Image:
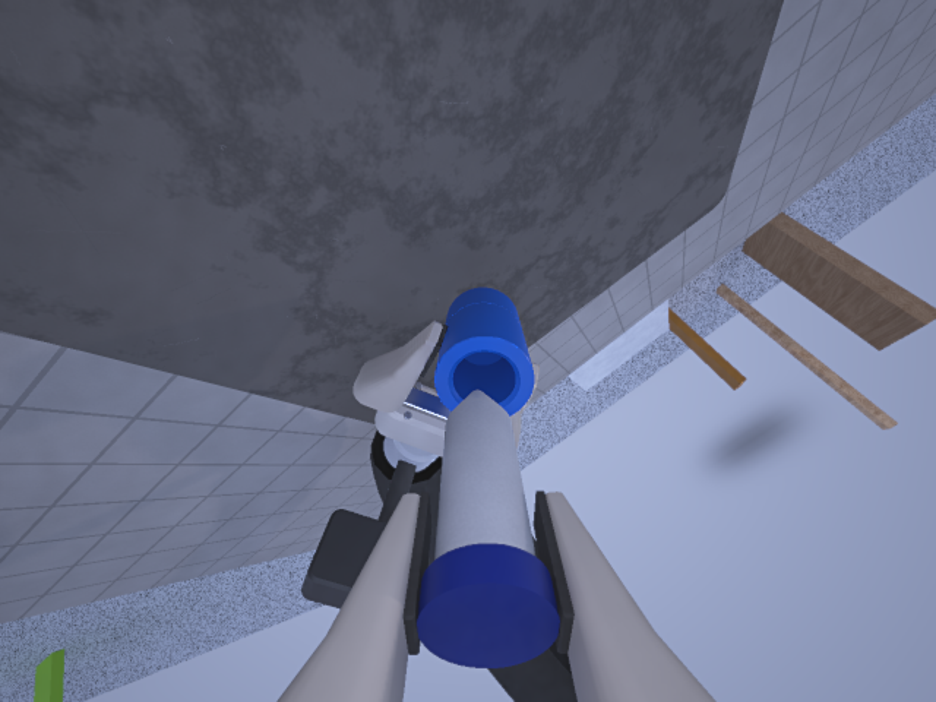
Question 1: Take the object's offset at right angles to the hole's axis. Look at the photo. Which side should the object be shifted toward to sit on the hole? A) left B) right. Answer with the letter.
B
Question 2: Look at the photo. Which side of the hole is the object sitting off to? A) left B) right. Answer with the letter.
A
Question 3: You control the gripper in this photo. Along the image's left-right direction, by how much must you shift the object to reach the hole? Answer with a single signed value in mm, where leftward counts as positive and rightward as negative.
-3 mm
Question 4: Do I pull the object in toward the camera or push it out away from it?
Pull it in toward the camera, 6 mm.
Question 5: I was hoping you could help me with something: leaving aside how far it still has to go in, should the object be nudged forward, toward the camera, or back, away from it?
forward
